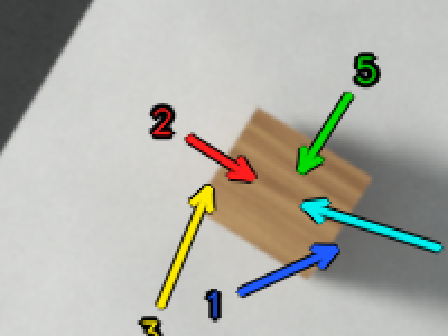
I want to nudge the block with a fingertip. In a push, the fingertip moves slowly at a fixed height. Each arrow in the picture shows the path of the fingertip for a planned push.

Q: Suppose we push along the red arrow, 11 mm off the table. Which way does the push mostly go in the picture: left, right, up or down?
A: right

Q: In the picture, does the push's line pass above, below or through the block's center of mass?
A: Through it

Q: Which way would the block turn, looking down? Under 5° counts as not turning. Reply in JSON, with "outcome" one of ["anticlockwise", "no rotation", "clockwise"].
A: {"outcome": "no rotation"}
